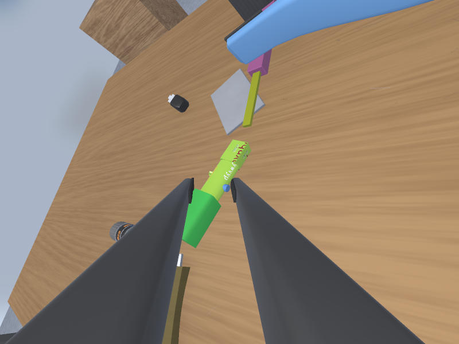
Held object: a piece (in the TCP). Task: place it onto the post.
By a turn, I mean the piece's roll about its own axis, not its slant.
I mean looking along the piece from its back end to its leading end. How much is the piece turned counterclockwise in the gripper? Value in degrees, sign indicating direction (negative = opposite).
27
